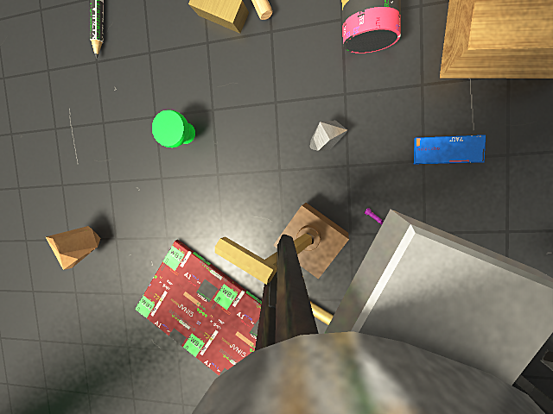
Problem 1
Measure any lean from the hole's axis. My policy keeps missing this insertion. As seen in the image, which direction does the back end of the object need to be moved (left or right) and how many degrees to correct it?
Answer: Right, 9 degrees
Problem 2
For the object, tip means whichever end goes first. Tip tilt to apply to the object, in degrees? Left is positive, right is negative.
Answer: +9°
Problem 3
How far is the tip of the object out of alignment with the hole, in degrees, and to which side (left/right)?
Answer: 9 degrees, right
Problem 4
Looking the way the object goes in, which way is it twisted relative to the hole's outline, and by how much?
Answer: Counterclockwise, 11°
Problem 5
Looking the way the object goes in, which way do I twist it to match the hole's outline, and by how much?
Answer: Clockwise, 11°
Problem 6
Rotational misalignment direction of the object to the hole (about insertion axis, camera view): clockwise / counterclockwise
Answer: counterclockwise
